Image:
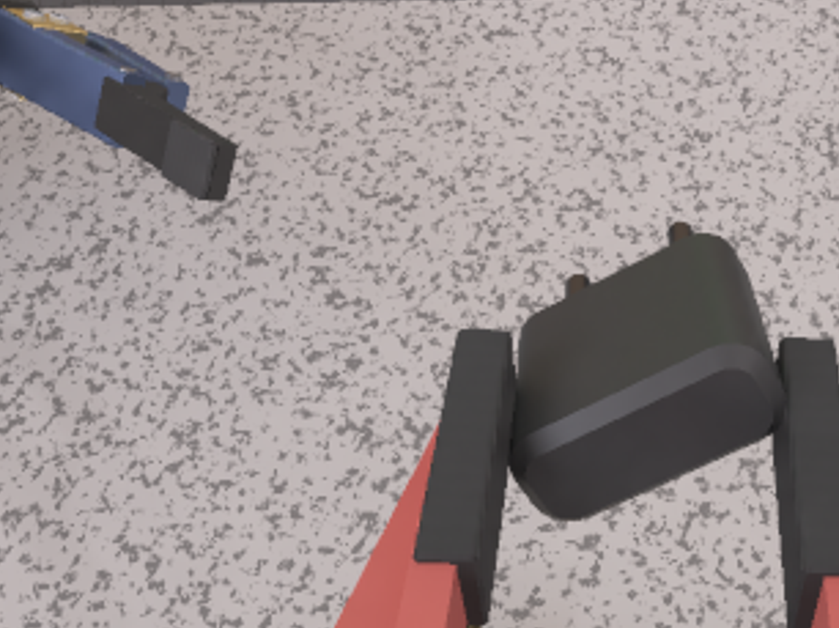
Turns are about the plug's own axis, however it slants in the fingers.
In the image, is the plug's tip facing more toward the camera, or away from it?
Away
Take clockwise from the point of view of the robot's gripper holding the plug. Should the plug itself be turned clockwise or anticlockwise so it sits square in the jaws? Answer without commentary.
Clockwise
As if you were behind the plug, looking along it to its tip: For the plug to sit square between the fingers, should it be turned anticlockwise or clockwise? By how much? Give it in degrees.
29° clockwise
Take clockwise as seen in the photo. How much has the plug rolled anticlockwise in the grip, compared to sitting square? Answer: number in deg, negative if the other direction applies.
29
